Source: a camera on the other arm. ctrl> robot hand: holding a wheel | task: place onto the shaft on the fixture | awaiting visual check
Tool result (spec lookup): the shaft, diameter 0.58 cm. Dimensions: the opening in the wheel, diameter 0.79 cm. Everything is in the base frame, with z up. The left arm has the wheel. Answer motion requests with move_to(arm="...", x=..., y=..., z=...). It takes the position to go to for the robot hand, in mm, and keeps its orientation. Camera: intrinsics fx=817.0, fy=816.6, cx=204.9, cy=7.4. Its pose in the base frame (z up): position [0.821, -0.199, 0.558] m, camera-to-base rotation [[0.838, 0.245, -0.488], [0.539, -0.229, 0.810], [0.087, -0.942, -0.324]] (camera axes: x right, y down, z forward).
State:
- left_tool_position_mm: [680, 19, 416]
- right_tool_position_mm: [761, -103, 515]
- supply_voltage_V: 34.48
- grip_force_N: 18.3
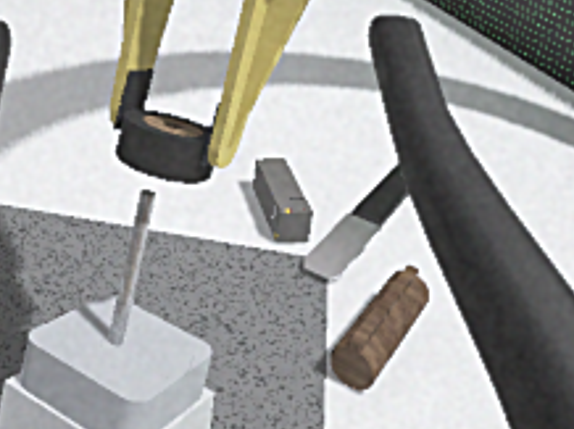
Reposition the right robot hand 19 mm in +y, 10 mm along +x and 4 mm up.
move_to(arm="right", x=771, y=-84, z=519)
